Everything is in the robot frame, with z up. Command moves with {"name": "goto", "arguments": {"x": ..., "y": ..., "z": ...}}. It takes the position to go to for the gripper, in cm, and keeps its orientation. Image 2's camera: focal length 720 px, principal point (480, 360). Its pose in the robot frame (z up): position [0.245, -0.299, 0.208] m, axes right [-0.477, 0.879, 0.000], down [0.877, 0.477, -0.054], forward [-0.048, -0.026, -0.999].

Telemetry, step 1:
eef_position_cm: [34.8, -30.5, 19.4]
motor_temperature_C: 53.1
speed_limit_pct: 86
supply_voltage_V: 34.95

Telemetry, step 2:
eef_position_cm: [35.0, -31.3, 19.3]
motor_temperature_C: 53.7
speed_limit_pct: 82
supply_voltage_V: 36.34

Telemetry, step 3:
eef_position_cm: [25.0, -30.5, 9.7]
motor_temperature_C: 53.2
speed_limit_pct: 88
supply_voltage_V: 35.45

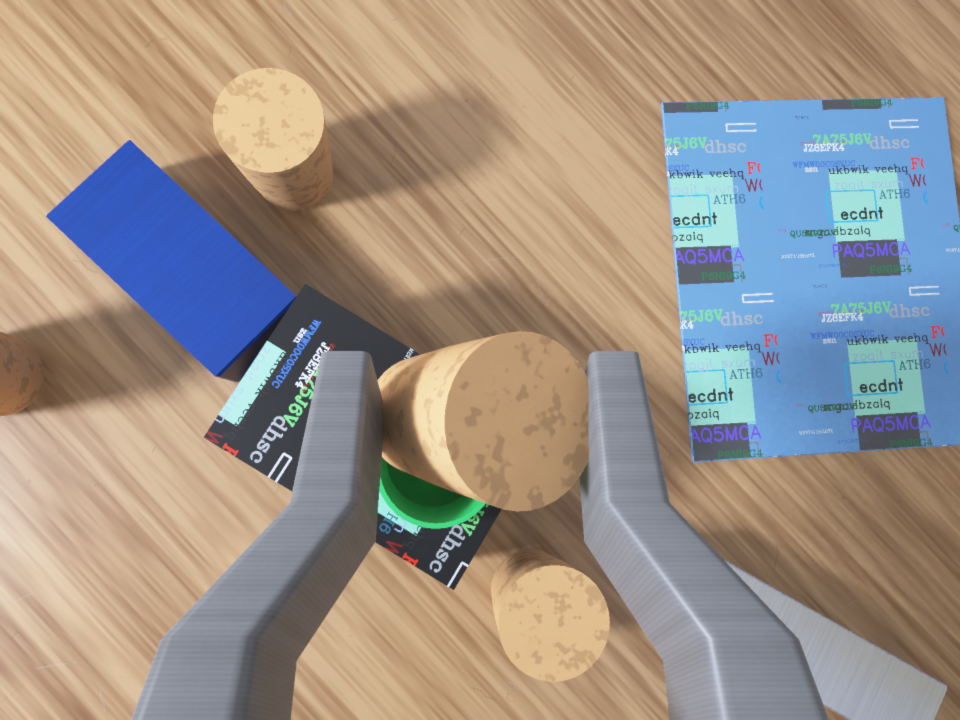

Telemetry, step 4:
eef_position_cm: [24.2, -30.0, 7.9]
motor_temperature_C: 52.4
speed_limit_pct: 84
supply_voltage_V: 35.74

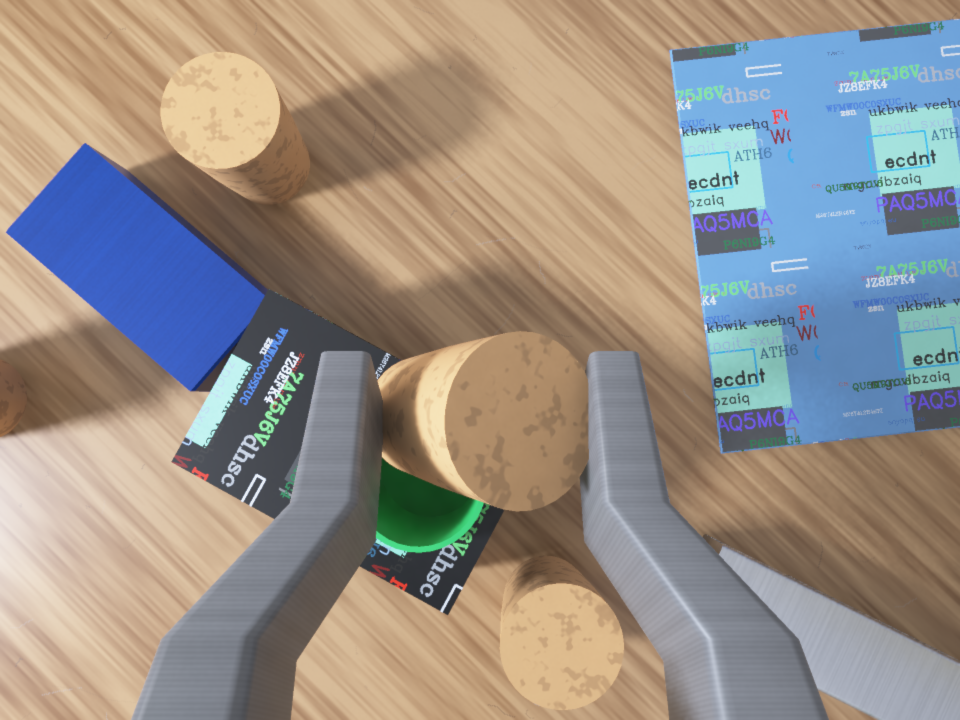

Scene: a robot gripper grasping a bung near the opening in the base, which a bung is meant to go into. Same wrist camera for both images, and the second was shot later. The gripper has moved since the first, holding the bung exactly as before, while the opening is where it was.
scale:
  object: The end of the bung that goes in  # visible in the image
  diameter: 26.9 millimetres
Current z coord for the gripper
7.9 cm
